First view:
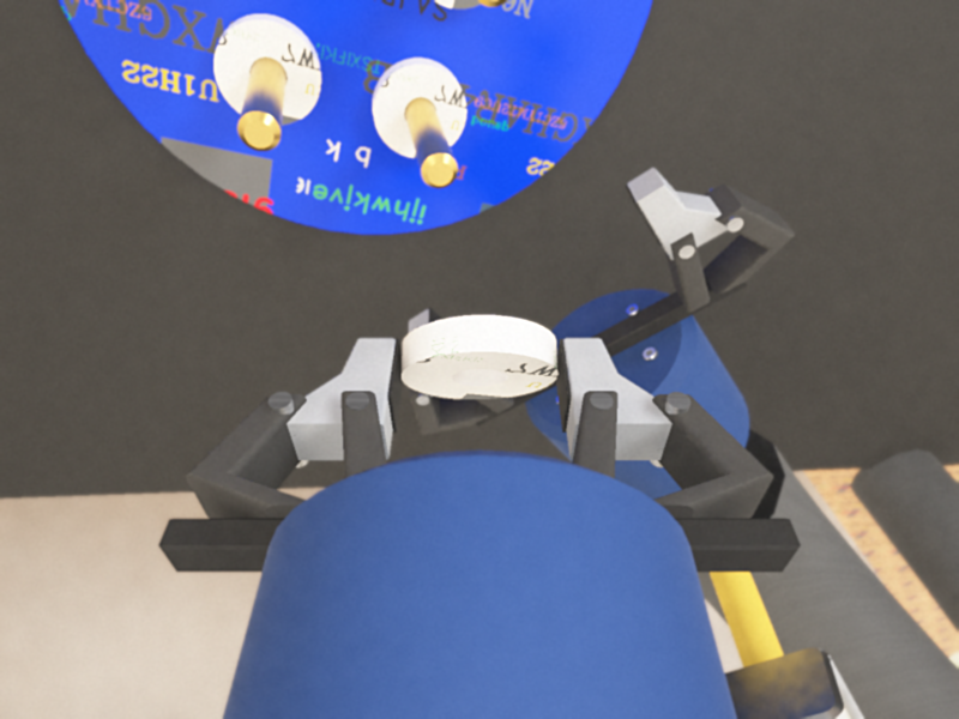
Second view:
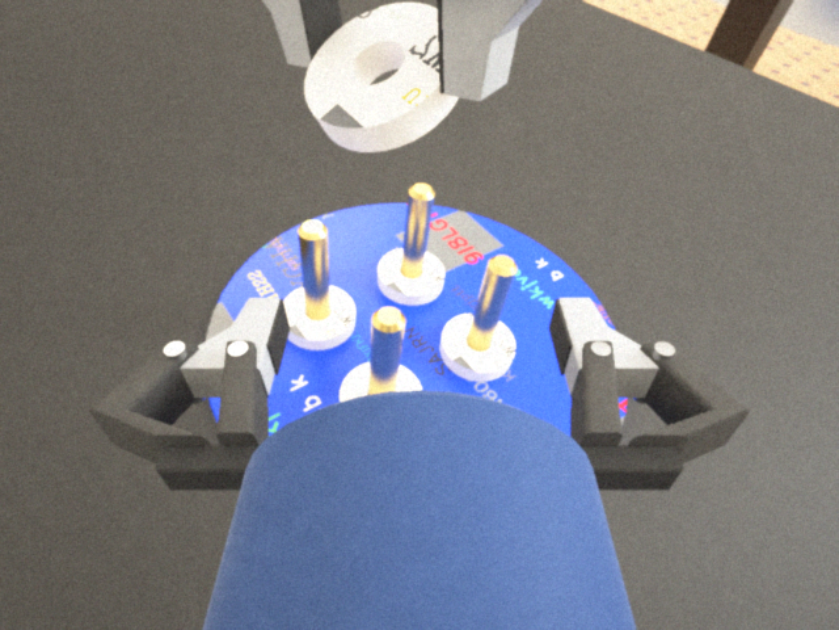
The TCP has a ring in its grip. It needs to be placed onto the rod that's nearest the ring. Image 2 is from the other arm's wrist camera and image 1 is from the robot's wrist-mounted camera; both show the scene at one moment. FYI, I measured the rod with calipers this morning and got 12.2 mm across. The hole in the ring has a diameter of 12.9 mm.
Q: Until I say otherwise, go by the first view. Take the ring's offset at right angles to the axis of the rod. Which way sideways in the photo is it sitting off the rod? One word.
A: left
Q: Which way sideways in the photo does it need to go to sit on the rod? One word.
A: right
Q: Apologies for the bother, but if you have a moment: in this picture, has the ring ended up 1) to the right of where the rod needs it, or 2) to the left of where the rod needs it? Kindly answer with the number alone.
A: 2
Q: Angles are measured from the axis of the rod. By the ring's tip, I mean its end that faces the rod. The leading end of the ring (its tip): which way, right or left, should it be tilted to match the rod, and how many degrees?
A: Left, 15°
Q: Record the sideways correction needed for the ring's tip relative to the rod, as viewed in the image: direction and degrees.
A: Left, 15°
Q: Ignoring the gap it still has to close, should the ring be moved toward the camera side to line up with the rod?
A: Yes
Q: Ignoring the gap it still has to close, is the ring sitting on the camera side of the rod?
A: No
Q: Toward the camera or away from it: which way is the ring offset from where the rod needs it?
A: Away
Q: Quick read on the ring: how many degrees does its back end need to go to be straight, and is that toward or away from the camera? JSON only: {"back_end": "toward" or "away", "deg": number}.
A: {"back_end": "toward", "deg": 26}
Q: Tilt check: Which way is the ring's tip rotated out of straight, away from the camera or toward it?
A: The tip is rotated 26° toward the camera.
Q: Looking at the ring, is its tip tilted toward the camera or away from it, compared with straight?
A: toward
